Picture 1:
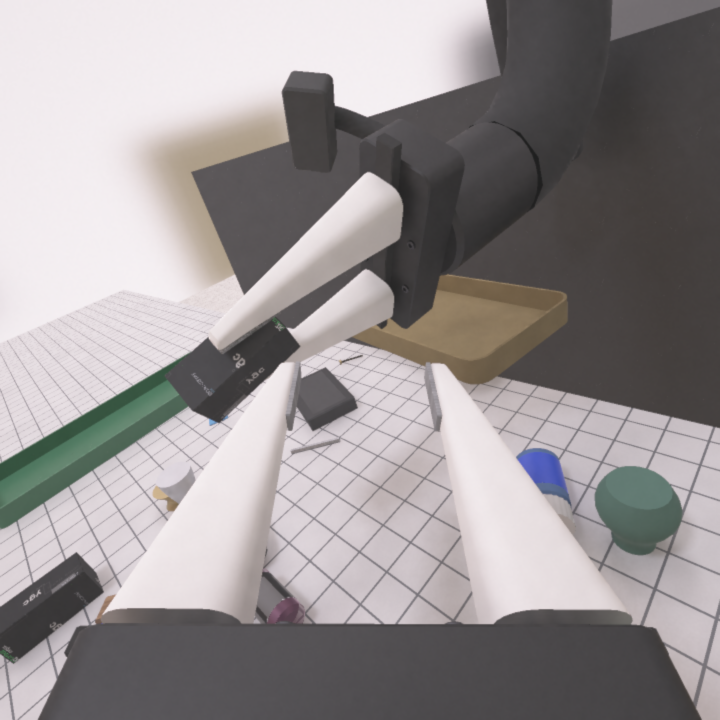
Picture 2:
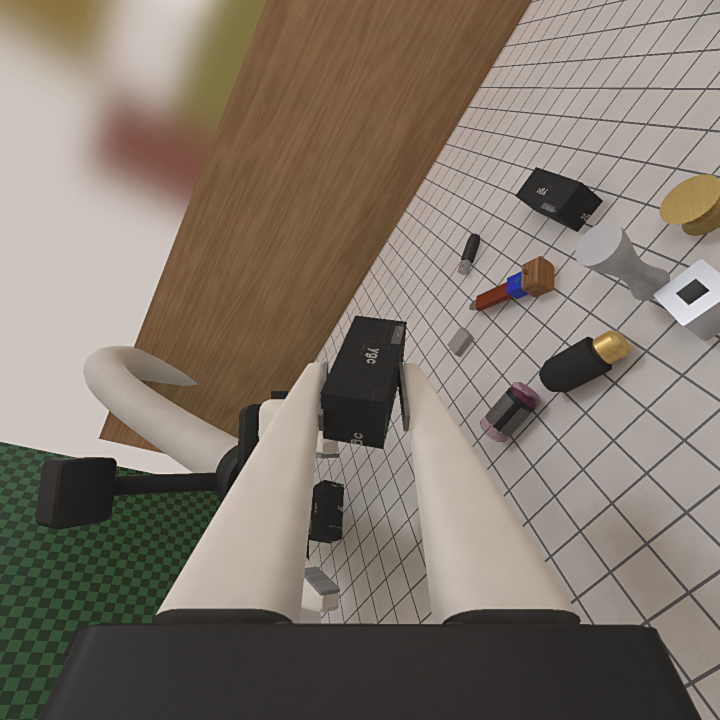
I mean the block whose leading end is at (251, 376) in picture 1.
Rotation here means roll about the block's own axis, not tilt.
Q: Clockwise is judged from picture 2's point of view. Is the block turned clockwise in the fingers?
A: yes
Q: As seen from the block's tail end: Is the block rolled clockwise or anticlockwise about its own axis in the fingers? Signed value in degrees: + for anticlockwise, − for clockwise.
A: -13
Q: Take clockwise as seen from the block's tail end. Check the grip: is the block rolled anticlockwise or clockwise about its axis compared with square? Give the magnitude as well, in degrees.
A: clockwise, 13°
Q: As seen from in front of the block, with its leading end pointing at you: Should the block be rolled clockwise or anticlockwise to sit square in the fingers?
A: clockwise
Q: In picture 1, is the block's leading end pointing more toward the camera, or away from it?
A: toward
